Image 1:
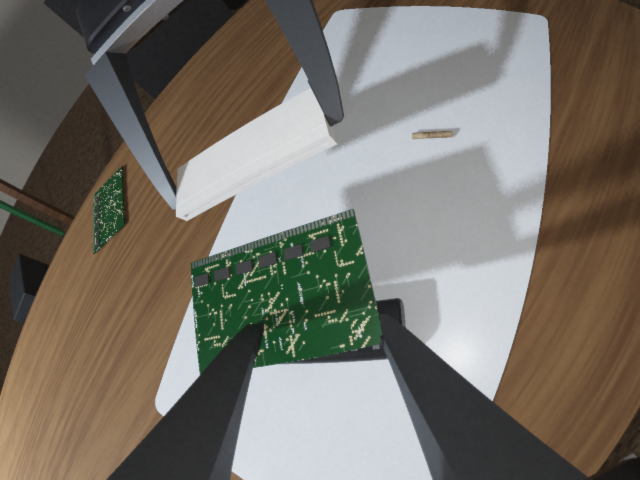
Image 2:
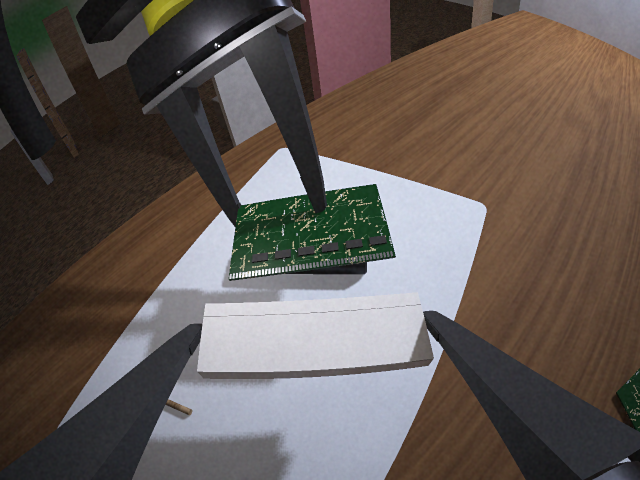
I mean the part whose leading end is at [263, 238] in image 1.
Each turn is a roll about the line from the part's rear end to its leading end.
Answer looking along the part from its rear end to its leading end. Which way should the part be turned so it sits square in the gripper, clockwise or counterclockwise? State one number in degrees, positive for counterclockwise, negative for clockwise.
-20
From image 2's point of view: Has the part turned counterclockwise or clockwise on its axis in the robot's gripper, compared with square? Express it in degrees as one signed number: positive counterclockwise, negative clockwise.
-20
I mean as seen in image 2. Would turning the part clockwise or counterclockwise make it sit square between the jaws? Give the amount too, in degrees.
Counterclockwise, 20°
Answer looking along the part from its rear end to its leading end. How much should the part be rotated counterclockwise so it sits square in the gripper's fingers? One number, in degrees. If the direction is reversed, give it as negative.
-20
